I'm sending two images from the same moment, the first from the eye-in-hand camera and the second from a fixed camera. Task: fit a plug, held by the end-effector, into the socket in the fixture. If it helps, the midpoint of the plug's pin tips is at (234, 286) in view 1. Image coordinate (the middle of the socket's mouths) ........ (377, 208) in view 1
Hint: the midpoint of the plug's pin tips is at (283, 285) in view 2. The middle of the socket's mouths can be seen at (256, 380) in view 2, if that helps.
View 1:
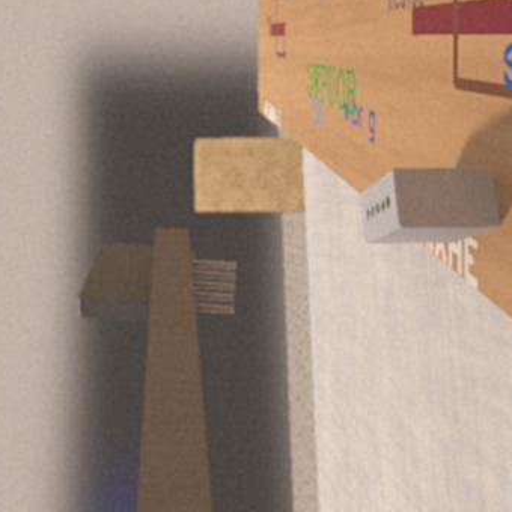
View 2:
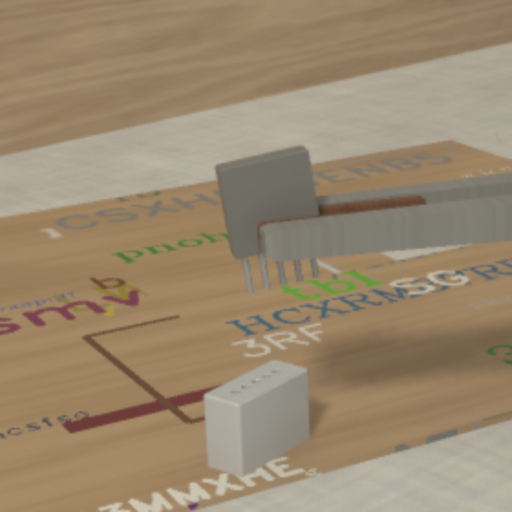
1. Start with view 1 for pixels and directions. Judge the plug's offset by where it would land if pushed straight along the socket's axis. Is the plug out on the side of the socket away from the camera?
Yes
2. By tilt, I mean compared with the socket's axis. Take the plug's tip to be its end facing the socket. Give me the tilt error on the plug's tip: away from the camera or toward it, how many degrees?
Toward the camera, 7°
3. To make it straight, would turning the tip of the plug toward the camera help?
No
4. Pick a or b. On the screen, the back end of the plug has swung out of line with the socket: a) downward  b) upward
b
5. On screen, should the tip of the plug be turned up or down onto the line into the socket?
up
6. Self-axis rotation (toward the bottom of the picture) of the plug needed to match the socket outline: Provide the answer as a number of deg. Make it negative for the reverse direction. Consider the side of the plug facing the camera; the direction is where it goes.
-37
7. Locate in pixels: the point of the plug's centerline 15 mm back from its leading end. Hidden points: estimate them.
(156, 281)
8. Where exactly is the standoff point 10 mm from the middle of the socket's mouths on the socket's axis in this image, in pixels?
(323, 208)
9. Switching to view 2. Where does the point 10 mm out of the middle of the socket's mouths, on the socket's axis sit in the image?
(254, 338)
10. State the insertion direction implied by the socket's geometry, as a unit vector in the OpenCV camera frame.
[0.03, 0.96, 0.29]
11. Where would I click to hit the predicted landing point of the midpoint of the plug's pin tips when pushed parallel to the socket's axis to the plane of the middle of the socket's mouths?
(288, 404)
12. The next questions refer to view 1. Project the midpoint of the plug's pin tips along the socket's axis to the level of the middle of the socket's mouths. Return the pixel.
(377, 286)
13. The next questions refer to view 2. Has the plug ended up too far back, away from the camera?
No
